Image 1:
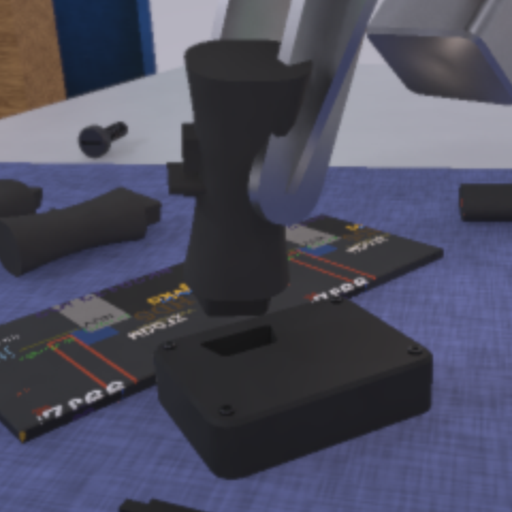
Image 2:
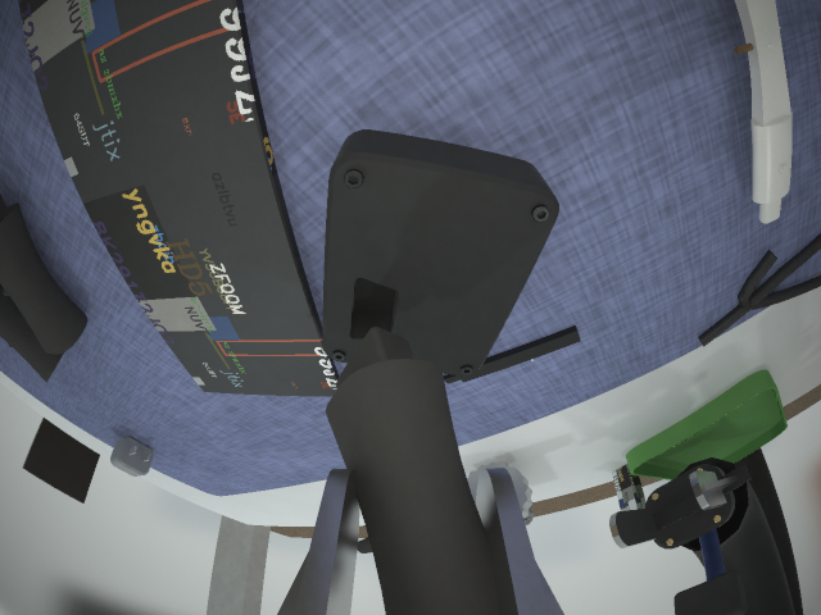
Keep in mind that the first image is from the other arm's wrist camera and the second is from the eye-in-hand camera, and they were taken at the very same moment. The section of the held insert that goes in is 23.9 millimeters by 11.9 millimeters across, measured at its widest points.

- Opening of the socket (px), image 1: [242, 341]
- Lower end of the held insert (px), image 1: [234, 303]
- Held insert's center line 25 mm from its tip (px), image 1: [238, 234]
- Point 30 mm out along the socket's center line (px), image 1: [236, 249]
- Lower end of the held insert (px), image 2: [372, 357]
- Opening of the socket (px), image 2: [373, 313]
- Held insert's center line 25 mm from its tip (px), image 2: [398, 447]
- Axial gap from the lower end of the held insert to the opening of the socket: 14 mm
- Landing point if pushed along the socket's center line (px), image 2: [376, 318]
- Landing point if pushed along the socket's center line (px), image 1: [237, 344]
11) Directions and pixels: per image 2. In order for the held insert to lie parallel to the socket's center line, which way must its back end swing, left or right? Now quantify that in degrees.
Left, 16.4°
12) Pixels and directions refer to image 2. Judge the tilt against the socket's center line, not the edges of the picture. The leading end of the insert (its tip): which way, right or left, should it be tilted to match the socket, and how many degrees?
Right, 16.4°
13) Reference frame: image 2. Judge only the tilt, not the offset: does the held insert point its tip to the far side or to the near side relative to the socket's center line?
Near side
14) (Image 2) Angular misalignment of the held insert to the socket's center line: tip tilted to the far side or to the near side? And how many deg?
Near side, 1.7°
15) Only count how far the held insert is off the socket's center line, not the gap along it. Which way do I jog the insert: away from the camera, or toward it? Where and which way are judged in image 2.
toward
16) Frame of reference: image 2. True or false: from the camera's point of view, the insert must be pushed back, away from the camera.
False
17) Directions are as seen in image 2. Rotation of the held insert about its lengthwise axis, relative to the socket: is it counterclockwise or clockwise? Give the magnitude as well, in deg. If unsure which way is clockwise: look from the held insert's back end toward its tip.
Clockwise, 19.4°
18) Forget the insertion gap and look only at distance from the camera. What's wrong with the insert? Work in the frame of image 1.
Too close to the camera.
